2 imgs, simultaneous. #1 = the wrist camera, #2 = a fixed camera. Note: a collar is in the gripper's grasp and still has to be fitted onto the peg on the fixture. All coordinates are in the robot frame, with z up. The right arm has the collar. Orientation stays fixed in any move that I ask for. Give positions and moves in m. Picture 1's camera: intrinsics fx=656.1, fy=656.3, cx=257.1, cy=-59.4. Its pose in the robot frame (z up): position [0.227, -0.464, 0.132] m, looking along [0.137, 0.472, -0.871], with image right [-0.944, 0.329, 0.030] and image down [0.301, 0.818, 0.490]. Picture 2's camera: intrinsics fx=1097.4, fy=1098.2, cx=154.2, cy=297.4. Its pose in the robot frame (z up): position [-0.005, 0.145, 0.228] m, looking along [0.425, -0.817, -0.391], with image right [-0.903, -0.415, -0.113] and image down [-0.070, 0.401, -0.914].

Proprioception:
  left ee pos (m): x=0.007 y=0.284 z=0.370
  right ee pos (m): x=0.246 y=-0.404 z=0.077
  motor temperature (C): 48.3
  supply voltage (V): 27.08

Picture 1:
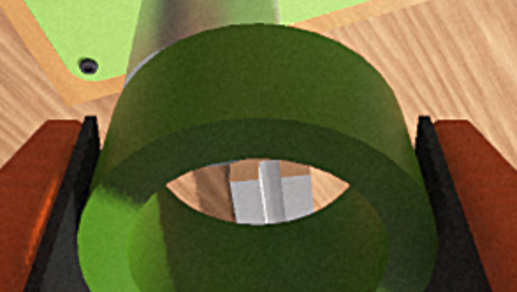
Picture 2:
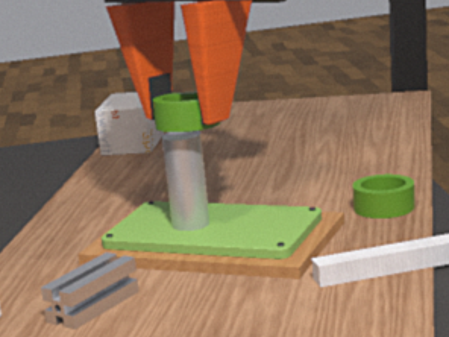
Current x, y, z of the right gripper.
x=0.246 y=-0.404 z=0.077
